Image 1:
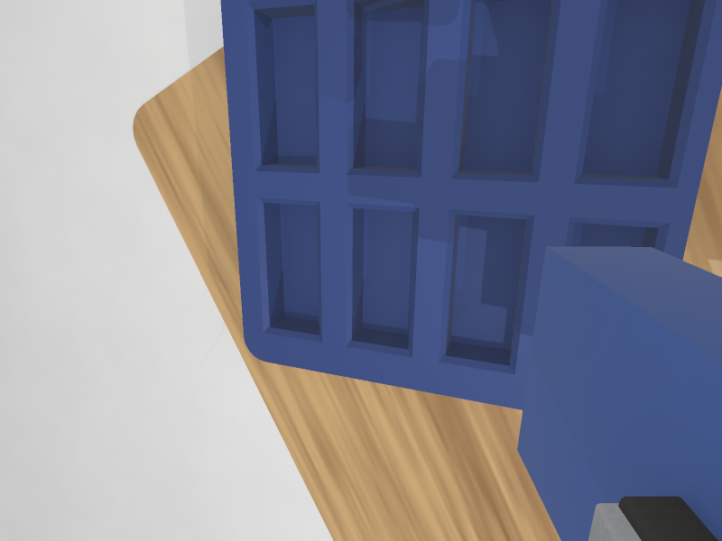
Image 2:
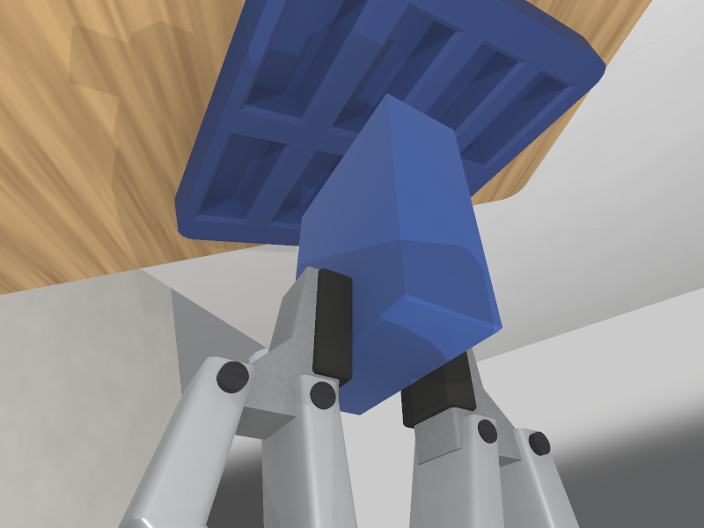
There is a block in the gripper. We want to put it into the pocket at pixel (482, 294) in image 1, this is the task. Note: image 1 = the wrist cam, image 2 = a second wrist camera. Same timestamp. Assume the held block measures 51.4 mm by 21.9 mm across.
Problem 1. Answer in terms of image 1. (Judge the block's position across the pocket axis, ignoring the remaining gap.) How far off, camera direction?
1.3 mm too close to the camera.
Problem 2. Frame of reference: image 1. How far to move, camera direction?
1.3 mm away from the camera.
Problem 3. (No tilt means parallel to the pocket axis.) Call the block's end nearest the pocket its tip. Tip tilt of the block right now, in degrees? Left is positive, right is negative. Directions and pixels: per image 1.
+19°
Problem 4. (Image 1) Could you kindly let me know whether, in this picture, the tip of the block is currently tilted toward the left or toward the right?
The tip is tilted toward the left.
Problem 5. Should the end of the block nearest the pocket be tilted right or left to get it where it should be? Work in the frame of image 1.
right
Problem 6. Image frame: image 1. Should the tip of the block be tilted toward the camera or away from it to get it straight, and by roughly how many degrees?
Away from the camera, 4°
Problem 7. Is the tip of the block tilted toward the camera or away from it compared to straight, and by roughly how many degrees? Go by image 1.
Toward the camera, 4°
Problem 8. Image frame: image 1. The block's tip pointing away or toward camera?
toward
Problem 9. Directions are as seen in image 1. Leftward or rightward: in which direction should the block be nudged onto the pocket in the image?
Leftward
